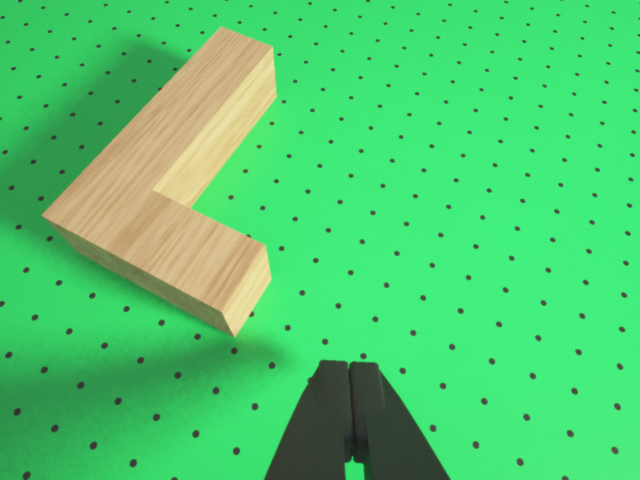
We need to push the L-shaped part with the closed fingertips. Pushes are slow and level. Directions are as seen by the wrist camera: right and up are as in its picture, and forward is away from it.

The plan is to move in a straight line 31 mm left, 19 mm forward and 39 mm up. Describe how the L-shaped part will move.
It slides along with almost no turn.
